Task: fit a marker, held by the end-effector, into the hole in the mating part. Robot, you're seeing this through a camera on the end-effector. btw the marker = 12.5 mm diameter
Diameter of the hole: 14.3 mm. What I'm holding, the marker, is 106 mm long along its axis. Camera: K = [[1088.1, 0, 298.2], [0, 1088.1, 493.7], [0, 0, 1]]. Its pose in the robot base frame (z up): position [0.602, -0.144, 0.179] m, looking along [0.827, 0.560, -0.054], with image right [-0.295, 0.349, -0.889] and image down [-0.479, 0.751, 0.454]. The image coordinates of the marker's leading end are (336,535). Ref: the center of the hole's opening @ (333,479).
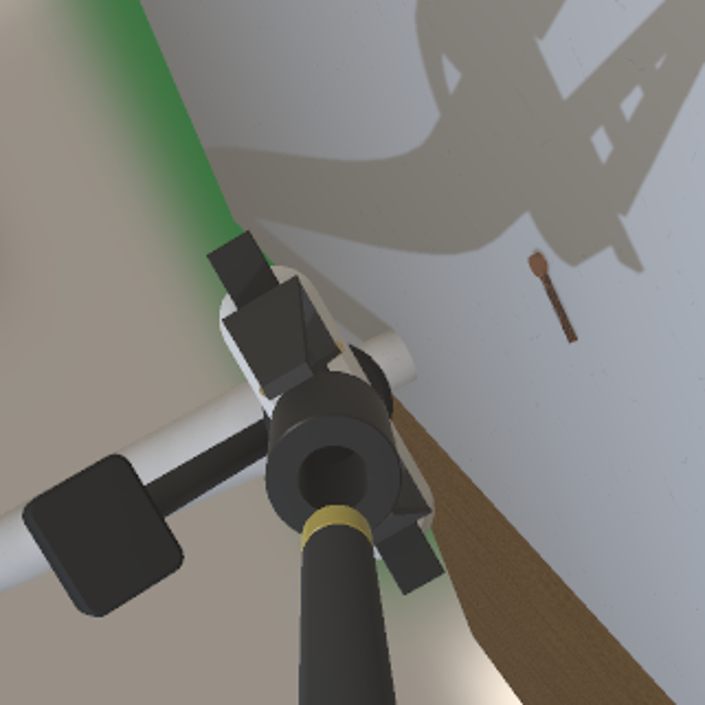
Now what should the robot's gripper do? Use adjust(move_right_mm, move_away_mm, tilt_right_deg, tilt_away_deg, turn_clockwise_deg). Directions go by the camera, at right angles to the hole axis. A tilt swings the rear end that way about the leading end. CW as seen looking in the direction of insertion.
adjust(0.1, -2.6, 0, 3, 0)

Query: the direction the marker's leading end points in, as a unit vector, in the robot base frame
[0.93, 0.29, -0.21]

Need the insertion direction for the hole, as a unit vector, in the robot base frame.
[0.94, 0.25, -0.22]

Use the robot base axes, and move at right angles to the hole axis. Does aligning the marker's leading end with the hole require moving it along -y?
yes

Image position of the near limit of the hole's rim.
(331,445)

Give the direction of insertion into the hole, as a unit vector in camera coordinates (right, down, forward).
[0.01, -0.36, 0.93]

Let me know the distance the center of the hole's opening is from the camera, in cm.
21.5 cm

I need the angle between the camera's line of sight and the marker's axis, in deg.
21 degrees

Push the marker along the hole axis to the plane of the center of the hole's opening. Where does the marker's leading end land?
(333,492)

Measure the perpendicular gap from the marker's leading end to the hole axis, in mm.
2.6 mm
